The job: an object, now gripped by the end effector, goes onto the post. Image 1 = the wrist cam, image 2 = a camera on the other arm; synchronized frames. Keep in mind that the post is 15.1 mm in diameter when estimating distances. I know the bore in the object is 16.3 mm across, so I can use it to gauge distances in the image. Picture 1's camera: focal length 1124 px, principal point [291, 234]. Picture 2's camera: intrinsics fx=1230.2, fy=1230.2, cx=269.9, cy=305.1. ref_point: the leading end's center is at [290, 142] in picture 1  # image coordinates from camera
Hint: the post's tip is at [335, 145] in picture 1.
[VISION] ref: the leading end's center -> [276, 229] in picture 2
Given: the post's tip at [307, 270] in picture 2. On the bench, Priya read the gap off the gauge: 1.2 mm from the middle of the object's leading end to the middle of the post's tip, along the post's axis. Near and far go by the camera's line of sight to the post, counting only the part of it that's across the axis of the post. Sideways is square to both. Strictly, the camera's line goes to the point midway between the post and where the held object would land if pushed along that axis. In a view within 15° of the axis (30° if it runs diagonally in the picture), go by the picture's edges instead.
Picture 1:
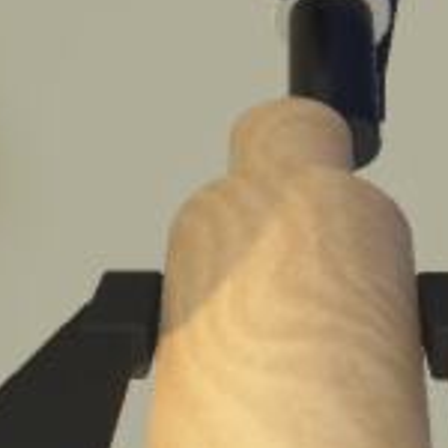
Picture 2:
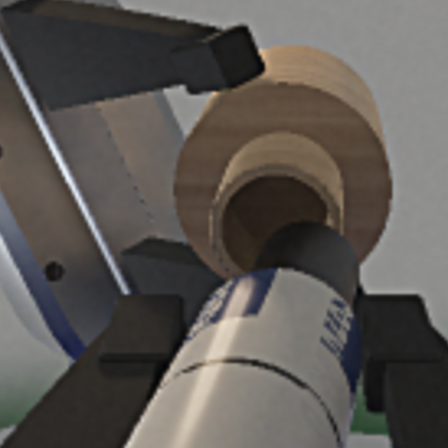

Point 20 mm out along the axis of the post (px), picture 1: [338, 246]
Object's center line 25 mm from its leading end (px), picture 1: [290, 261]
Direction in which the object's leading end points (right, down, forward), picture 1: [0.00, -0.74, 0.67]
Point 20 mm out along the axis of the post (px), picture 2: [323, 229]
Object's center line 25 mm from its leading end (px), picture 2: [283, 189]
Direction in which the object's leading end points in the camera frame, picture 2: [-0.05, 0.32, -0.95]
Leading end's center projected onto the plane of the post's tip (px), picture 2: [275, 231]
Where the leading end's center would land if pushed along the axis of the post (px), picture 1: [290, 136]
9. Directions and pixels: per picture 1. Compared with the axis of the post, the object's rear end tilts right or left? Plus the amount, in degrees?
0 degrees
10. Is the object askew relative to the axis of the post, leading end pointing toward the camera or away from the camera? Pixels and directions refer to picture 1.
Away
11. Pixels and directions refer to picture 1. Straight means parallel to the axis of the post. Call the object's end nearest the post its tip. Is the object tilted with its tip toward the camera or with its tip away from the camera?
It's tilted 6° with its tip away from the camera.
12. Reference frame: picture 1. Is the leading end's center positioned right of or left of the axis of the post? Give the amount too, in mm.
Left, 7.1 mm
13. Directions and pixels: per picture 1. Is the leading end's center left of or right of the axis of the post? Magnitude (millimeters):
Left, 7.1 mm
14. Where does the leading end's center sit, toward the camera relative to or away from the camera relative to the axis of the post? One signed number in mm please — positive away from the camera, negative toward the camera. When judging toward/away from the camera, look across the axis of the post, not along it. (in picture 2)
-3.5
